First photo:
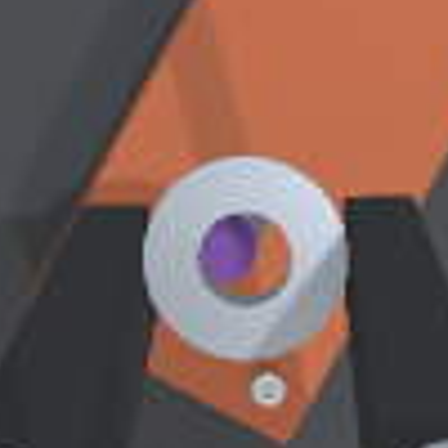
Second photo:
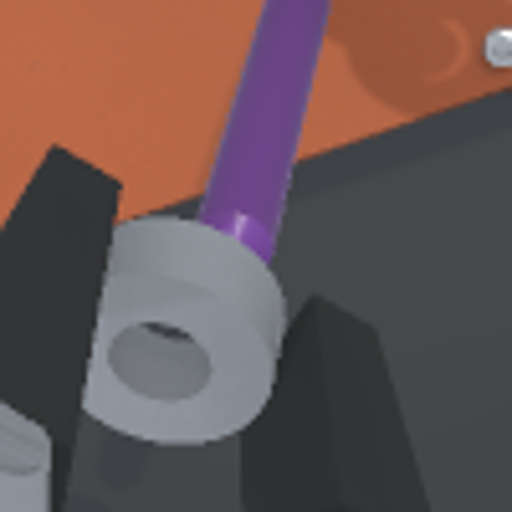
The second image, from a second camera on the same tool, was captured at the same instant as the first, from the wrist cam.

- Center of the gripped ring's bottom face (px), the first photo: [248, 251]
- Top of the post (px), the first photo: [220, 249]
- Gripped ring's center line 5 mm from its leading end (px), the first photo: [246, 257]
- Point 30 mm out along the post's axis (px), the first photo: [193, 287]
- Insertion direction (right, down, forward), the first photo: [-0.04, 0.00, 1.00]
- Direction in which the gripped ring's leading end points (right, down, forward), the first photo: [-0.04, 0.00, 1.00]
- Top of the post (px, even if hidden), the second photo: [228, 257]
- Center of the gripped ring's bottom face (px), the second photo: [177, 302]
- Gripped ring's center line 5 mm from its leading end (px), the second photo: [163, 347]
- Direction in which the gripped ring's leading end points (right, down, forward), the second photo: [0.13, -0.57, 0.82]
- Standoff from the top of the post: 7.3 mm
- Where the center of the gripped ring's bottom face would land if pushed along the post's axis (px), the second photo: [195, 242]
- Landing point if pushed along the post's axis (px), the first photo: [251, 244]
